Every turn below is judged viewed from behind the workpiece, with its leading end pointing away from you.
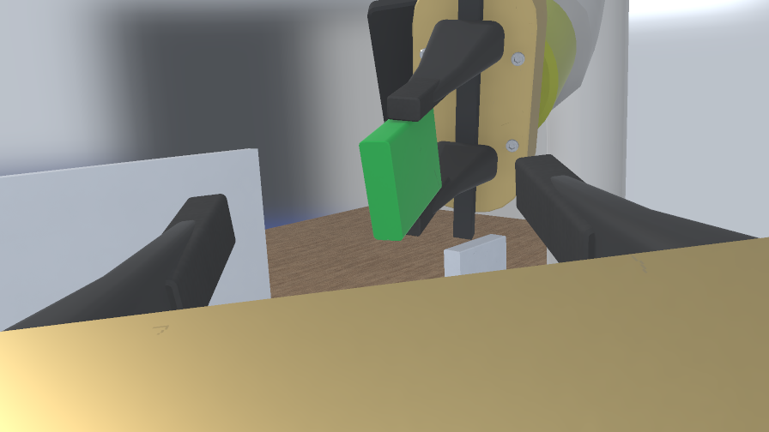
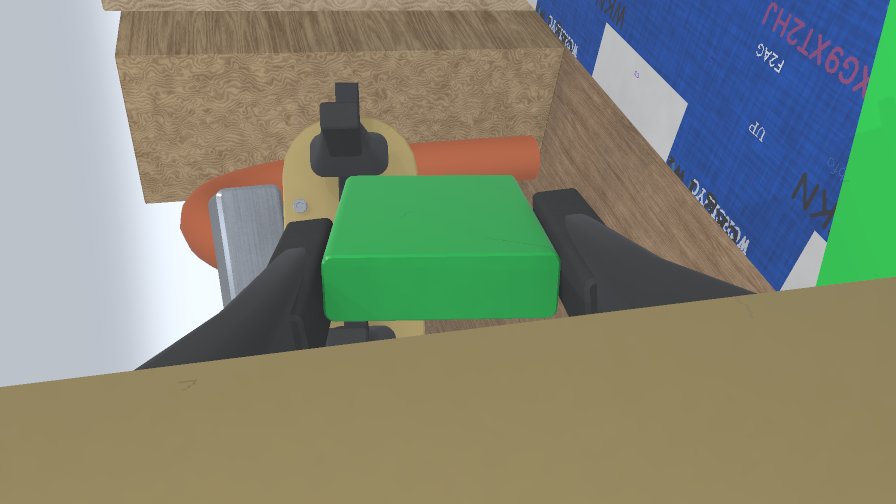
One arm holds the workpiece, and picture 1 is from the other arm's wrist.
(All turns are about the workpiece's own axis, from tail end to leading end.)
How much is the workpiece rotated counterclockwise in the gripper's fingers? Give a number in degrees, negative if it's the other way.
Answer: -7
